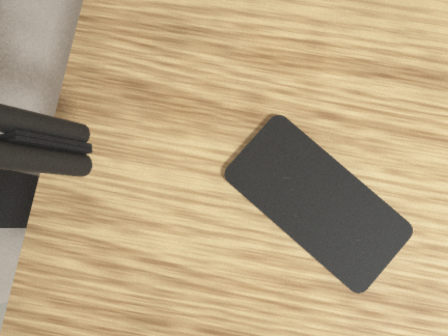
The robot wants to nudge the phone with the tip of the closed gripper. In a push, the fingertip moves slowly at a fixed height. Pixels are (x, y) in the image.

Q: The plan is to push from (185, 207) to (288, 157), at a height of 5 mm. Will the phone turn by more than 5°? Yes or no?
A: Yes

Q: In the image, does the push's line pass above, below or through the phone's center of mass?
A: Above it

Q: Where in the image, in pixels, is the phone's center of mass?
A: (317, 202)

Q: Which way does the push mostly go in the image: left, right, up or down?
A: right
